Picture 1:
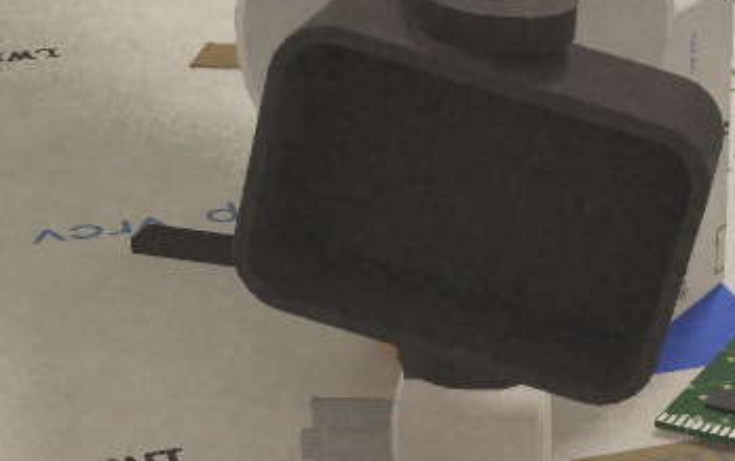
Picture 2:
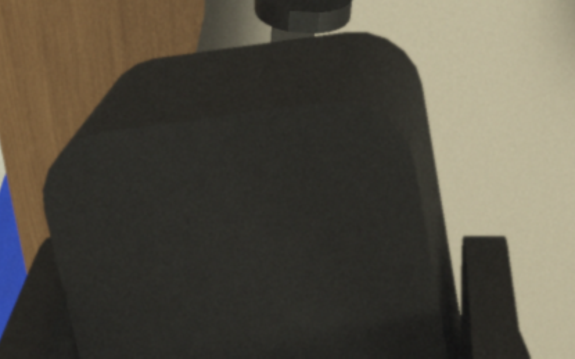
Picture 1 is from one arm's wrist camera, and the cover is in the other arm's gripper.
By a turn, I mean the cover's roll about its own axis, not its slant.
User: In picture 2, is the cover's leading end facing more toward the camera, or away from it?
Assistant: away
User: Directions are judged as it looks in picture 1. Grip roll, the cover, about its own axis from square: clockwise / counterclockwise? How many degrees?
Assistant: 9.0° clockwise
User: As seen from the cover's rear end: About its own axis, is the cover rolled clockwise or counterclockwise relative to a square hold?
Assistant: counterclockwise
